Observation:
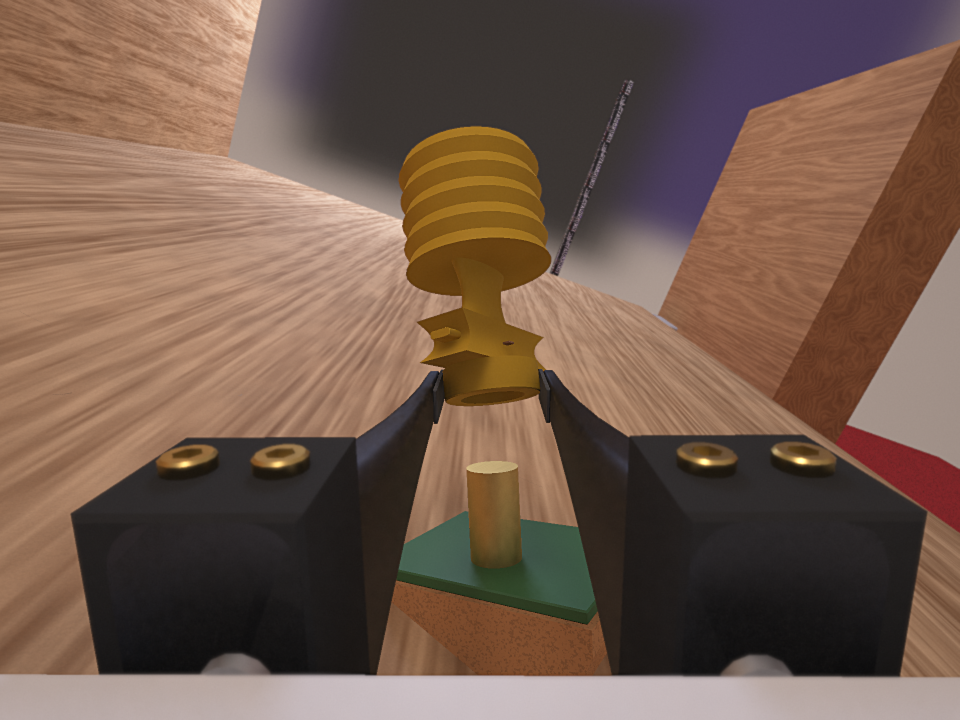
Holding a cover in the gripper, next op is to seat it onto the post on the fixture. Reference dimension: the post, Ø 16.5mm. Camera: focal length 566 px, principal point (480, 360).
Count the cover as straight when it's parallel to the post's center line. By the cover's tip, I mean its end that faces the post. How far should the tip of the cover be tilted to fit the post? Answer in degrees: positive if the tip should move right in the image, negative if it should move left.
-4°

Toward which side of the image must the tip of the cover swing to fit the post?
Left

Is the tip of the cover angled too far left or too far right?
Too far right

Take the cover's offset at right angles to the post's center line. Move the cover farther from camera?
Yes

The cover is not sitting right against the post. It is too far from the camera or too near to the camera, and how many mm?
Too near to the camera, by 27 mm.

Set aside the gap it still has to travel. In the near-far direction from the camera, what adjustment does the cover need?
Move it farther from the camera.

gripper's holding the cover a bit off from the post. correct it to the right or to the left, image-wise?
to the left

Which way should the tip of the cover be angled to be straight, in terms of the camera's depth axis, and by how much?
Away from the camera, 16°

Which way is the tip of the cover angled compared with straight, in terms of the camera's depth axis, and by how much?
Toward the camera, 16°
